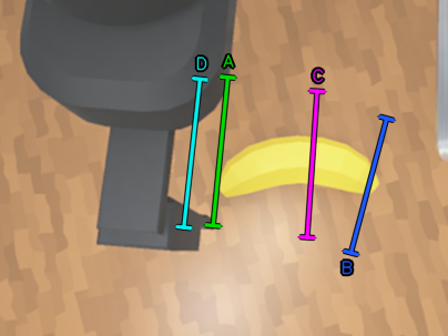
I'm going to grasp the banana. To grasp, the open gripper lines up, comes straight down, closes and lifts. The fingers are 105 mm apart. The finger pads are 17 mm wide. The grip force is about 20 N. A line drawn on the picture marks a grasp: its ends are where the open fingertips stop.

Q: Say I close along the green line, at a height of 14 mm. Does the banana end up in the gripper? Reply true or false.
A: false
